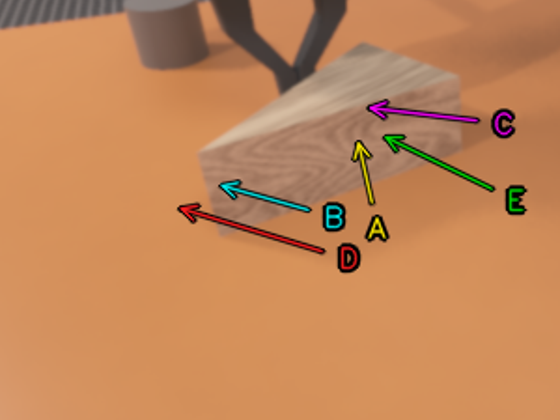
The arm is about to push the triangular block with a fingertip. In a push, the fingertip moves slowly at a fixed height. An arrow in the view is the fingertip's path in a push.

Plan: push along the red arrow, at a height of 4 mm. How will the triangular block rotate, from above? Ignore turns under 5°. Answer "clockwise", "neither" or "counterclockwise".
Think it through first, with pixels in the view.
The push goes from [322, 251] to [181, 208].
In the view, it goes mostly left.
The center of mass is at [354, 123]. Projected to the push's height, it's at [357, 152].
The push's line passes below the center of mass.
Pushing left, below the center of mass, turns it clockwise.
Answer: clockwise
